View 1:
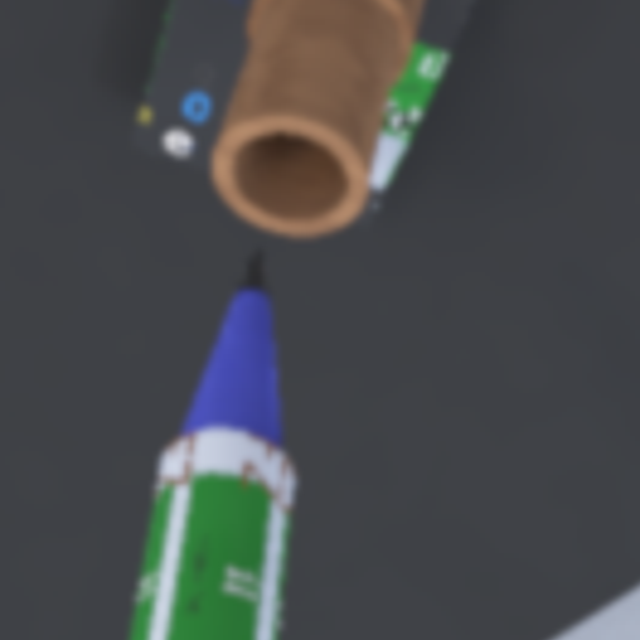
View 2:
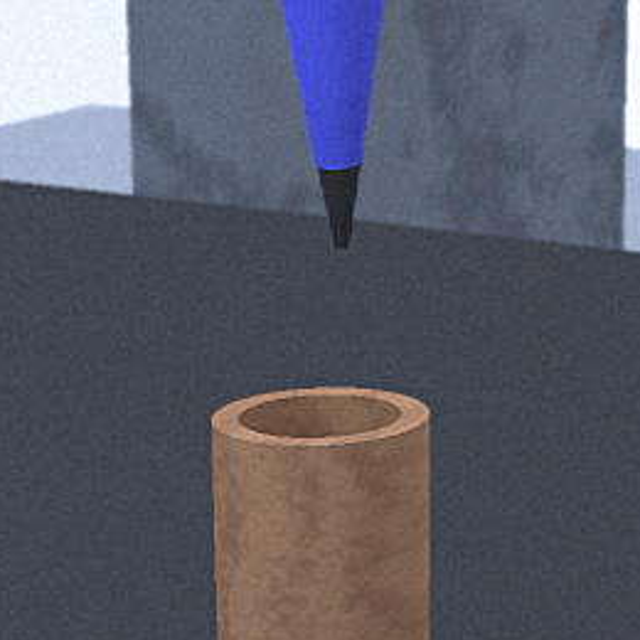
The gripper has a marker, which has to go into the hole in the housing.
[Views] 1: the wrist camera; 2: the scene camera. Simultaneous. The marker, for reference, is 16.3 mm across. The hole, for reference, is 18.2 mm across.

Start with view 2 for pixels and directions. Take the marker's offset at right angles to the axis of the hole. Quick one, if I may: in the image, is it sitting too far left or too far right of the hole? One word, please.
right

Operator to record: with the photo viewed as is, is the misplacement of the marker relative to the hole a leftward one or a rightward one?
Rightward

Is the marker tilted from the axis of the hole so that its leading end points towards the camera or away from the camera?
Away

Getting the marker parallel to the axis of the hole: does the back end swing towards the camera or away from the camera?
Away
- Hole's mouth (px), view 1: (289, 177)
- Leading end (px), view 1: (258, 253)
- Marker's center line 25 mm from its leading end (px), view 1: (239, 389)
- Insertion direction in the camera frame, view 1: [0.22, -0.71, 0.66]
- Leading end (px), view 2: (341, 246)
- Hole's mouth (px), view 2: (319, 415)
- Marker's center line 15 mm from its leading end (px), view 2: (337, 112)
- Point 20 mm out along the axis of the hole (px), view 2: (316, 240)
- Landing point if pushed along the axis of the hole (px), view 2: (344, 414)
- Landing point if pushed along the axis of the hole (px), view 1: (284, 164)

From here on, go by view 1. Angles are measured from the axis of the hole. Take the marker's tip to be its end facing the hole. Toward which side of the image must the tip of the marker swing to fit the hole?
Right
